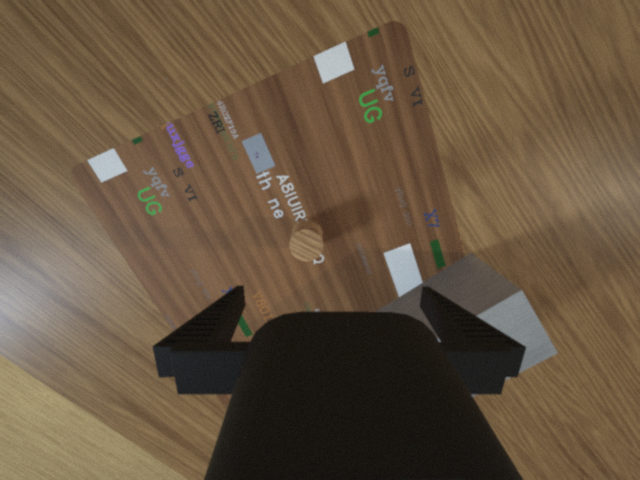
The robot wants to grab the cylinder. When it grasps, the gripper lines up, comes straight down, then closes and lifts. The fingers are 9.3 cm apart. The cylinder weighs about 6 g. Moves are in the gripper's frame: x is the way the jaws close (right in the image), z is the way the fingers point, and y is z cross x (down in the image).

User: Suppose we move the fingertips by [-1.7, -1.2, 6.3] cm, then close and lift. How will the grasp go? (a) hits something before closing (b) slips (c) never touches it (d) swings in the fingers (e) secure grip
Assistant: e

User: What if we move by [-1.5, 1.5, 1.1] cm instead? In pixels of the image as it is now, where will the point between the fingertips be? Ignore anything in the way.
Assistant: [305, 308]

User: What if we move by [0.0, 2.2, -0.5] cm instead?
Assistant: [332, 337]
